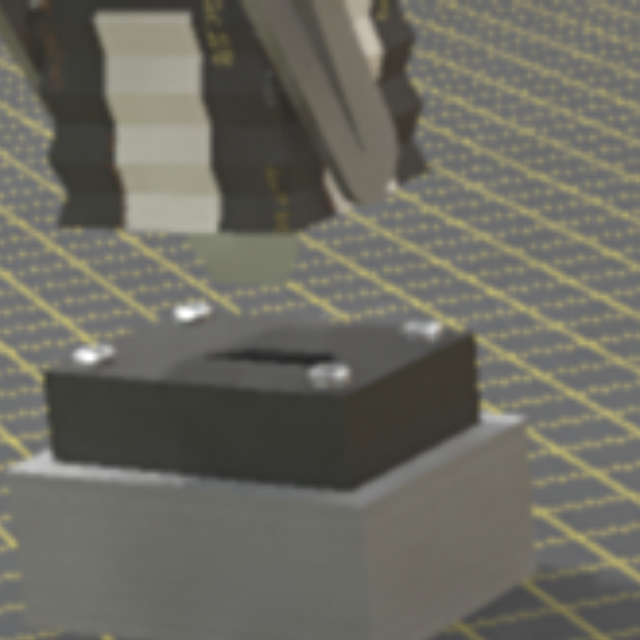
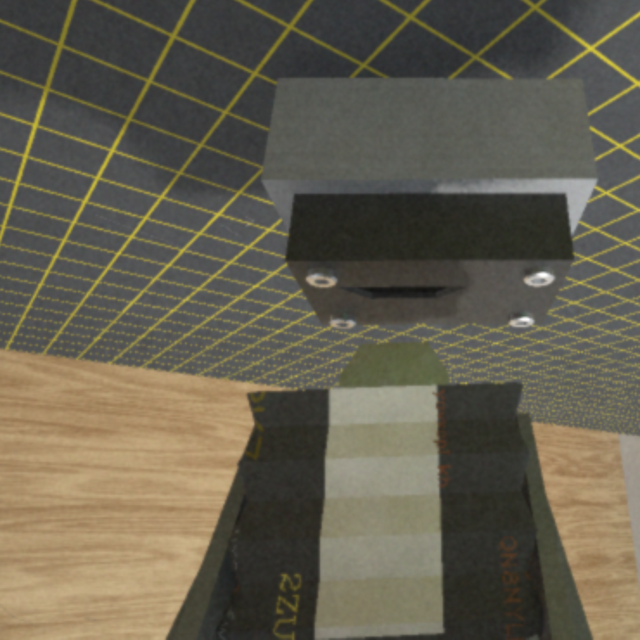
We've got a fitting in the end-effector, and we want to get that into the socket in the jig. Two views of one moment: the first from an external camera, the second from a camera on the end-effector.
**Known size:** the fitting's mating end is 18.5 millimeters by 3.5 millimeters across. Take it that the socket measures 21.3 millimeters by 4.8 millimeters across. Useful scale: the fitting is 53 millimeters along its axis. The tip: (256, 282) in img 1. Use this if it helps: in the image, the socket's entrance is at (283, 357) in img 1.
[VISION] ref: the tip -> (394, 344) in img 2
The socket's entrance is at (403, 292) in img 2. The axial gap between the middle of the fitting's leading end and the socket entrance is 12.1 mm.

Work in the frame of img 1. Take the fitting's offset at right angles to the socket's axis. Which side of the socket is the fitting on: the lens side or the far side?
the lens side
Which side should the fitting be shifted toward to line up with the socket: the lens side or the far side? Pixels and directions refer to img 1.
the far side
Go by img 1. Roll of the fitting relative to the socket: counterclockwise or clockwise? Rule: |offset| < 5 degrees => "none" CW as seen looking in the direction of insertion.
none
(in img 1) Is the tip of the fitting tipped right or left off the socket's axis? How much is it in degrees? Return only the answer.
2 degrees right
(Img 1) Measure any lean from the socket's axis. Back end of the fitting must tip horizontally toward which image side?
Right
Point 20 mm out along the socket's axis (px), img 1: (270, 215)
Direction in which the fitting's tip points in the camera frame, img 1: [0.11, 0.91, 0.40]
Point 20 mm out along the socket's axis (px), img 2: (400, 397)
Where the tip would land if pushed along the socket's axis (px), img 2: (397, 281)
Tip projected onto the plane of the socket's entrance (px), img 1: (264, 368)
